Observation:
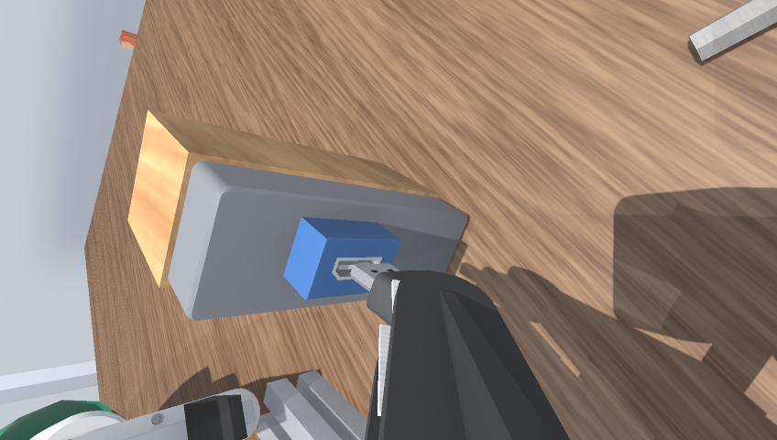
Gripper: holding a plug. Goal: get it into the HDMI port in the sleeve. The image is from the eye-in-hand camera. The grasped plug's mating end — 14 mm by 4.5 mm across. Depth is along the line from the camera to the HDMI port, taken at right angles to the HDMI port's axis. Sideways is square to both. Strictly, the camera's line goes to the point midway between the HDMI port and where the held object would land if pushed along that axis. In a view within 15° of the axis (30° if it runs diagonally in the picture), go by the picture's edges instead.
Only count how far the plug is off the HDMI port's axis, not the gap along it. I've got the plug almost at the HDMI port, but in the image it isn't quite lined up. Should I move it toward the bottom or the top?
bottom

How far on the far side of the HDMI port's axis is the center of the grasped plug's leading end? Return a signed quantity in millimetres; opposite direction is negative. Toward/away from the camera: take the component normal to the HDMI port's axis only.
0

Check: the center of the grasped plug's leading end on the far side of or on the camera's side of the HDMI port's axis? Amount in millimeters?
0 mm

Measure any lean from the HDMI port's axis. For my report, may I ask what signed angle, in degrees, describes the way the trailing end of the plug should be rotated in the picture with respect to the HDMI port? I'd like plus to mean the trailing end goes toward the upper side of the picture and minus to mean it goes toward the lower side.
-4°

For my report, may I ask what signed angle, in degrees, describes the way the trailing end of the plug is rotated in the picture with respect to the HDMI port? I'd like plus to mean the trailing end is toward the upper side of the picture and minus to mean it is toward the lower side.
+4°

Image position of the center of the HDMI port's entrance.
(357, 268)

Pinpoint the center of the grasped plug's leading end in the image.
(369, 271)

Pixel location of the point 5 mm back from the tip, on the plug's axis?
(381, 280)

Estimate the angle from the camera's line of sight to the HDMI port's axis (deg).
50

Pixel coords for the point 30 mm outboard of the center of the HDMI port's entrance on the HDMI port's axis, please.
(435, 336)

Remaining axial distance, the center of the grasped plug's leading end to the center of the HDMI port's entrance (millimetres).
3 mm

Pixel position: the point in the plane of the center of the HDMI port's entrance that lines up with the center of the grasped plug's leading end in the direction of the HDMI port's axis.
(361, 264)

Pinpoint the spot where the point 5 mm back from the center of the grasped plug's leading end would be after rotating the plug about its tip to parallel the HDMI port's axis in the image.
(380, 281)
